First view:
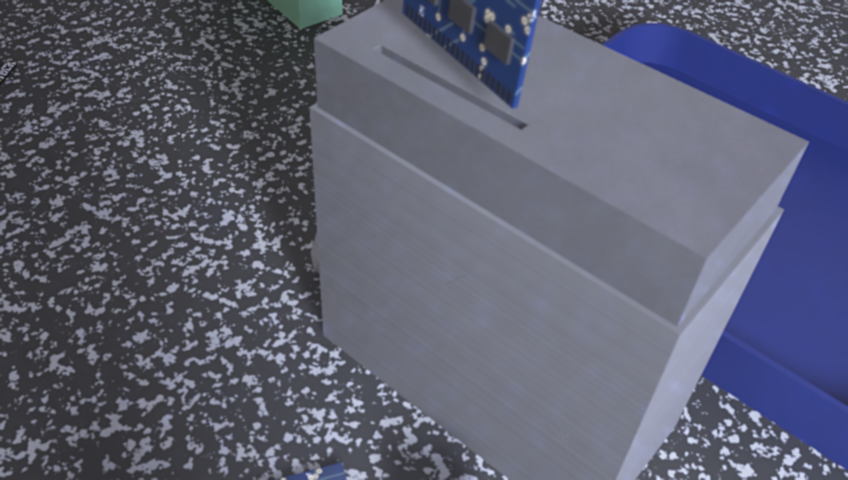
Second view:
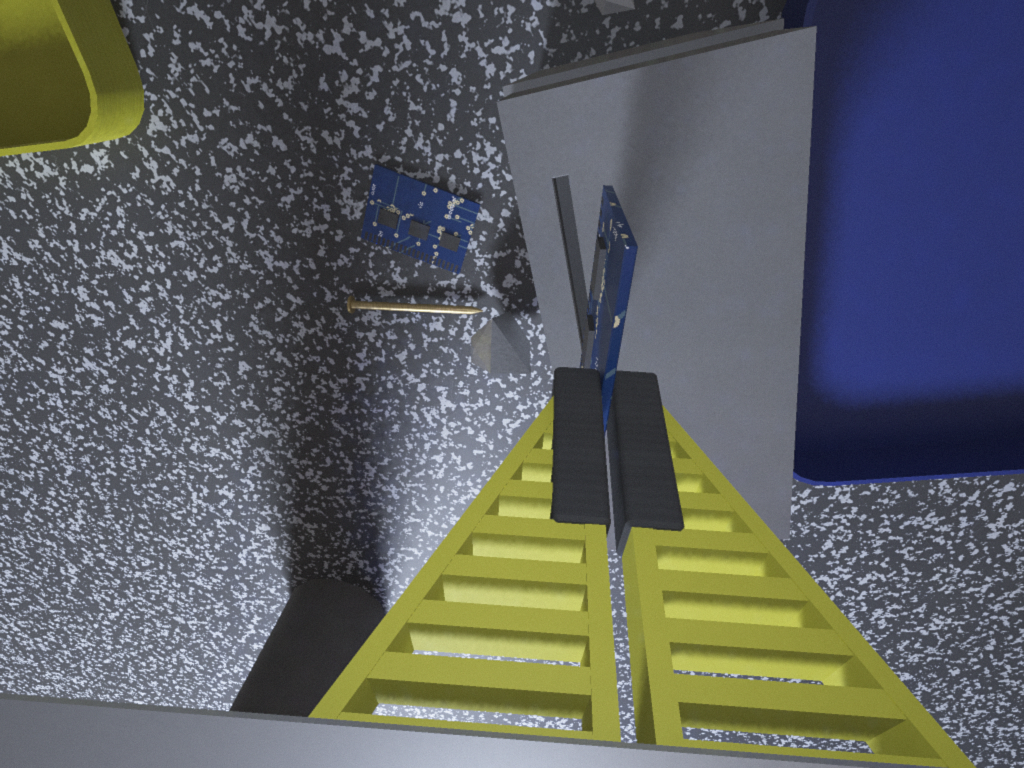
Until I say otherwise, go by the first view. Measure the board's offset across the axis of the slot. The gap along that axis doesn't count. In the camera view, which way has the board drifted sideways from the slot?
To the right
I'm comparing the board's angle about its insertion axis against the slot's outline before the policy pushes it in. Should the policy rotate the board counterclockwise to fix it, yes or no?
Yes.
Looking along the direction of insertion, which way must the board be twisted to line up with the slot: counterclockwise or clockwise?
counterclockwise
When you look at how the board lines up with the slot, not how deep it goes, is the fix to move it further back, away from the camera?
No
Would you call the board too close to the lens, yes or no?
No
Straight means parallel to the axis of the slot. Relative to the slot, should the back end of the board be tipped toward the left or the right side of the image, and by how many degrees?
Toward the left side, 3.0 degrees
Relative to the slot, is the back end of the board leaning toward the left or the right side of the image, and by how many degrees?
Toward the right side, 3.0 degrees
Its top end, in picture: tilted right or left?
right
